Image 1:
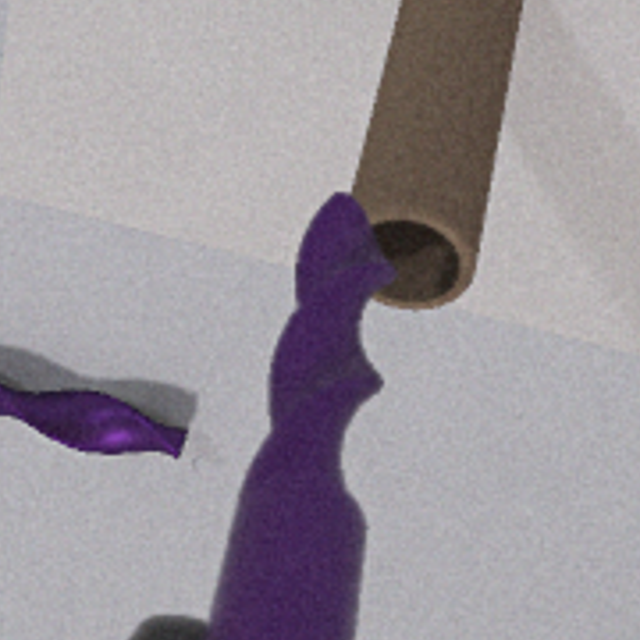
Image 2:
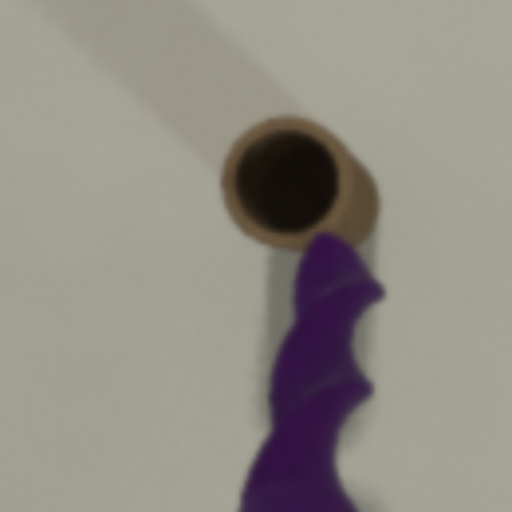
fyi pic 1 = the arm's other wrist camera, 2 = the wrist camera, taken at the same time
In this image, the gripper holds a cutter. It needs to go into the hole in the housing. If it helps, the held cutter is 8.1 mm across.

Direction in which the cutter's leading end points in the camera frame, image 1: [0.00, -0.30, 0.95]

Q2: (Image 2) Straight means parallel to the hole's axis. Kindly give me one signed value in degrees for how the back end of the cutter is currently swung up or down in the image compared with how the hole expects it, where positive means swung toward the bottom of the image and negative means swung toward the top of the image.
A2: +21°
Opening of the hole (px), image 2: (287, 182)
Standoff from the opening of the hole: 7.5 mm
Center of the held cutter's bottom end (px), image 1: (352, 234)

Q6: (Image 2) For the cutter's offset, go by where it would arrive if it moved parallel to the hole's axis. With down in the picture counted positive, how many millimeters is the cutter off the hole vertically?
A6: 8.0 mm
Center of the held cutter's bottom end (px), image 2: (343, 267)
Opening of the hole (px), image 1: (405, 261)
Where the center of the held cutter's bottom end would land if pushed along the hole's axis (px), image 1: (367, 177)
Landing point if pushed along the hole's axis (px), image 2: (349, 268)
